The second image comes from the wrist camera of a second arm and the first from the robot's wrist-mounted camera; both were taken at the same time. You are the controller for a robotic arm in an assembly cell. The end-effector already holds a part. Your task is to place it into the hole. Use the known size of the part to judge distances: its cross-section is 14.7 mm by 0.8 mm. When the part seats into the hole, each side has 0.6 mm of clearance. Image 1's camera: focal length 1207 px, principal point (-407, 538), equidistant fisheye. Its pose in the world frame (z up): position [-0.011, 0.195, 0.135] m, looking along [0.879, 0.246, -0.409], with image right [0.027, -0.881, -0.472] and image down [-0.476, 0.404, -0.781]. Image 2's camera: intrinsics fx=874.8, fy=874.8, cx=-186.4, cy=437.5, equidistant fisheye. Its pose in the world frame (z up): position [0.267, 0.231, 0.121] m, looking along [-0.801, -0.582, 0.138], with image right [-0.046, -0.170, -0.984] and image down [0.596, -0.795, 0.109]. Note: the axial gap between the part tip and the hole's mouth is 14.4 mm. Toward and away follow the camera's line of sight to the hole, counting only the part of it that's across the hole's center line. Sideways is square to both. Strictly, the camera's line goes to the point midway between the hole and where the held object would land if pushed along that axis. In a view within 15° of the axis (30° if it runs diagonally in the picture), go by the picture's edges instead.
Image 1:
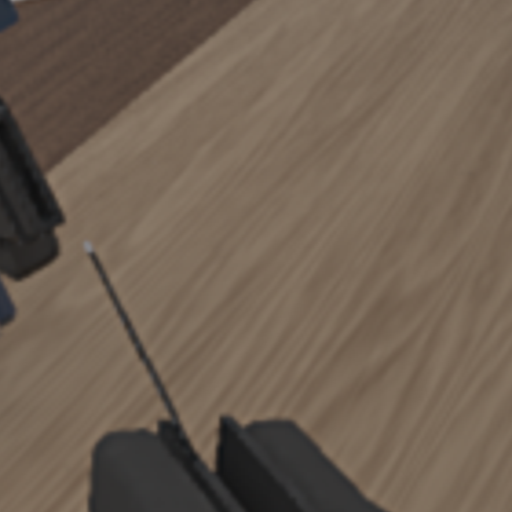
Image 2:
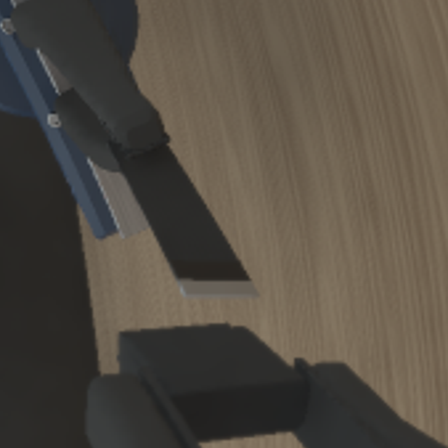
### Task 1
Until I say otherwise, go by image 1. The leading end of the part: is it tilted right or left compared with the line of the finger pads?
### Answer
Right

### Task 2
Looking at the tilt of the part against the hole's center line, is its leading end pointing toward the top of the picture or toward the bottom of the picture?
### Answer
Up

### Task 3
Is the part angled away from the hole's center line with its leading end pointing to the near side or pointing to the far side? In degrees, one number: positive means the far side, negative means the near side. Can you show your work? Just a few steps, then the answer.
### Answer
Leading end at (108, 287)
30 mm back along its center line: (157, 383)
If it were straight, that would be at (216, 331)
The difference has a component of 36.1 px to the near side
At about 7.47 px/mm, that's 36.1 / 7.47 = 4.8 mm
Its tail end leans asin(4.8 / 30) = 9° that way, so its leading end points to the far side
Answer: 9

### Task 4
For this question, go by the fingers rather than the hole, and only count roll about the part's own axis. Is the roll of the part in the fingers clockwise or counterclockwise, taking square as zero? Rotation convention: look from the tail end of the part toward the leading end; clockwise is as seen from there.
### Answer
Counterclockwise

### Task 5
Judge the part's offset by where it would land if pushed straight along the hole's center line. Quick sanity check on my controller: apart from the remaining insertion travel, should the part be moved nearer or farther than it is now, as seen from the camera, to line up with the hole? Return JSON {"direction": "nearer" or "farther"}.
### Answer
{"direction": "nearer"}

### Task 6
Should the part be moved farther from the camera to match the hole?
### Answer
No

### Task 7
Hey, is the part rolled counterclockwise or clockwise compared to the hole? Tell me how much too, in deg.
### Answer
Counterclockwise, 2 deg

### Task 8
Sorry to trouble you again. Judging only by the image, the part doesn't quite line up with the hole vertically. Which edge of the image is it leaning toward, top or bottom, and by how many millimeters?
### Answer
Bottom, 12.2 mm

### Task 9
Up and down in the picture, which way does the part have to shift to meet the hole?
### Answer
Up
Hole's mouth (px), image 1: (24, 172)
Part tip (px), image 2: (222, 296)
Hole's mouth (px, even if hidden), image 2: (173, 340)
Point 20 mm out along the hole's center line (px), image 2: (128, 295)
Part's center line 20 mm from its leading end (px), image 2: (188, 232)
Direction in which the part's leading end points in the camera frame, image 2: [-0.01, 0.73, -0.68]
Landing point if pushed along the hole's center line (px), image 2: (260, 328)
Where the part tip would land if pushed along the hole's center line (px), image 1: (67, 271)

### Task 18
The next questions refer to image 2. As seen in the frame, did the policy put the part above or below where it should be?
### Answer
Above

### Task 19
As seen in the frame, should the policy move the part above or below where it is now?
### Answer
Below

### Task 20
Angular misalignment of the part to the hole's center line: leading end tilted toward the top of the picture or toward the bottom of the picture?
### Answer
Down
